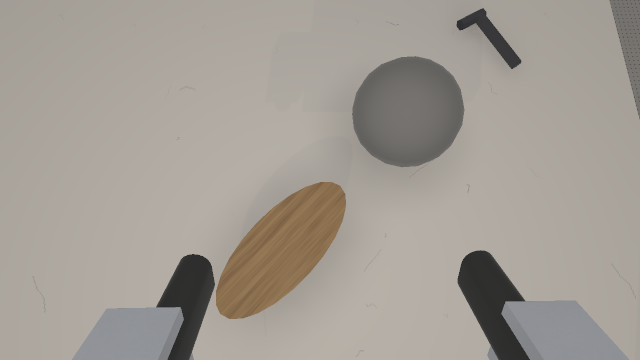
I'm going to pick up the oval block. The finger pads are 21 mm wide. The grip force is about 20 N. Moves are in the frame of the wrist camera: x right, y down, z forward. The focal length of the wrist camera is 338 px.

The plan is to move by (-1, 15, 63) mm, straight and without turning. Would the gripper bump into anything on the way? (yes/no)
yes
